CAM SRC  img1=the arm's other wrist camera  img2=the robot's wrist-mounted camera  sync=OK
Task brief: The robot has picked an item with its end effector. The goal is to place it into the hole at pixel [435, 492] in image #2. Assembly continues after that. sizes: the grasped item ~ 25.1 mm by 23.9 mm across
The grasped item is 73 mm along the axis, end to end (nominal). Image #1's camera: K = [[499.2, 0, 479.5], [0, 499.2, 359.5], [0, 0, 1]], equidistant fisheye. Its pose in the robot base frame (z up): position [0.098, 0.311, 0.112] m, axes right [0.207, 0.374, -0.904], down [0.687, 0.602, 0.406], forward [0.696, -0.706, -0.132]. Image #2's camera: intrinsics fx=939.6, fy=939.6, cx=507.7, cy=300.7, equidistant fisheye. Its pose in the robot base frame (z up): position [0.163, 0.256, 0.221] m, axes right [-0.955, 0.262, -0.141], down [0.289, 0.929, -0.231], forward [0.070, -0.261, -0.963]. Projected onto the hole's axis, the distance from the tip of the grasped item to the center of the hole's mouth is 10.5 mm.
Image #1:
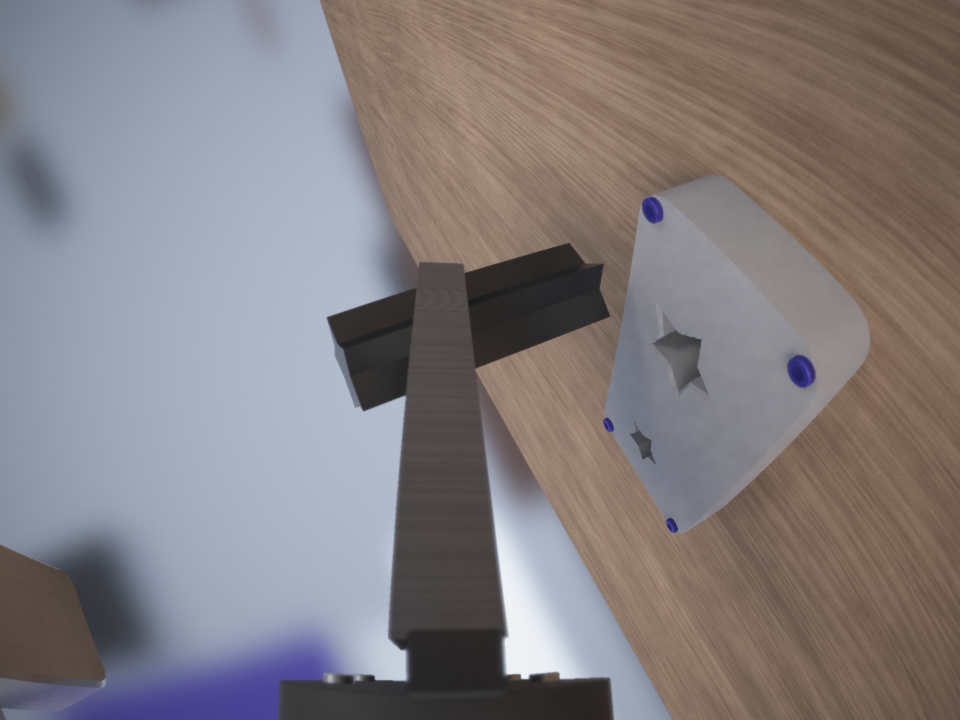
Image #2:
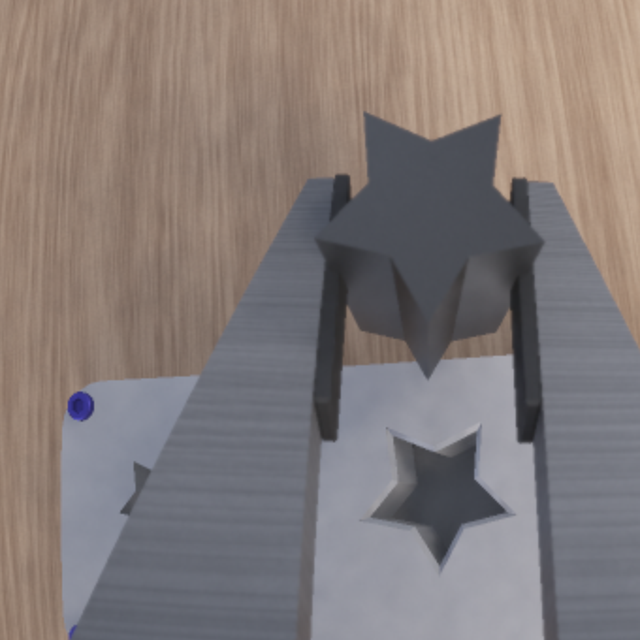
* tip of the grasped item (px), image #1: (583, 285)
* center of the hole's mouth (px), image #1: (677, 357)
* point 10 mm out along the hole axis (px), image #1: (648, 372)
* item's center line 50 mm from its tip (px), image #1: (427, 338)
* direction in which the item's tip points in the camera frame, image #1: [0.87, -0.33, 0.35]
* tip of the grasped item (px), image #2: (428, 309)
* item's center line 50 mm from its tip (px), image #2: (429, 249)
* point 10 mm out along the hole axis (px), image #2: (423, 490)
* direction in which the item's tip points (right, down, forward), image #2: [-0.09, 0.17, 0.98]
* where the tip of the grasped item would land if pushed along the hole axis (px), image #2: (440, 321)
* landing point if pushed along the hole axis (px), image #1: (613, 272)
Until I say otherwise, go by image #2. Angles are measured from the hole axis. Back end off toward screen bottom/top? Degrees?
Toward screen bottom, 4°
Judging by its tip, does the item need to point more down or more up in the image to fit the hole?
down
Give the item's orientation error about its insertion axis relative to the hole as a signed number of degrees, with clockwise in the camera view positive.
3°
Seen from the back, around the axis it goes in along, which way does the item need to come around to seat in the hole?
Counterclockwise
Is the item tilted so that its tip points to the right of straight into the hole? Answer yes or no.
no
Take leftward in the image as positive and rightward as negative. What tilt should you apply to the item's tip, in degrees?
-13°
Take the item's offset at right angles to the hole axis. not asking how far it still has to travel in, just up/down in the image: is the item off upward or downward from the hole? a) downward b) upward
b
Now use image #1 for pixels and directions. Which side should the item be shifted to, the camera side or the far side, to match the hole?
The camera side, 14.5 mm.
